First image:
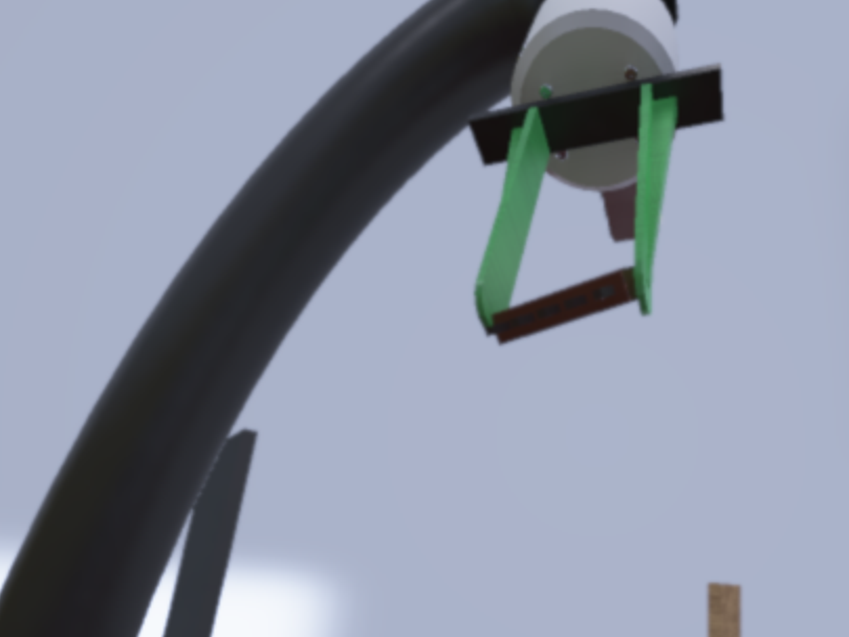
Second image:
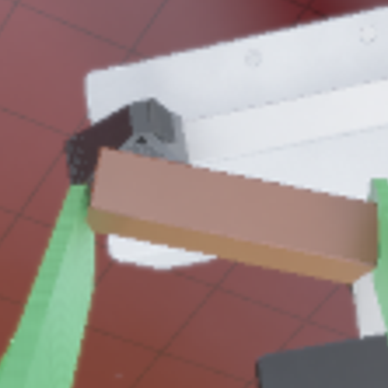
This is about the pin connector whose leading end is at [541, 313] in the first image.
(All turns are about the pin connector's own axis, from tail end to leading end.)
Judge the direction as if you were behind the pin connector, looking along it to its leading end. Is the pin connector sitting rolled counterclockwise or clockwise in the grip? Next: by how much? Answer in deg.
Clockwise, 10.7°
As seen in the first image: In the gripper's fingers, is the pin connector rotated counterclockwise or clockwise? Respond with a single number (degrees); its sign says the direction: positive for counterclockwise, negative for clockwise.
+10.7
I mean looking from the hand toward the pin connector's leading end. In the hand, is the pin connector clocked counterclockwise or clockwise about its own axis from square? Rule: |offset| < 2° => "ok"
Clockwise
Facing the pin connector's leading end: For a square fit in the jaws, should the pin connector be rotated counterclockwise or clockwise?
Clockwise
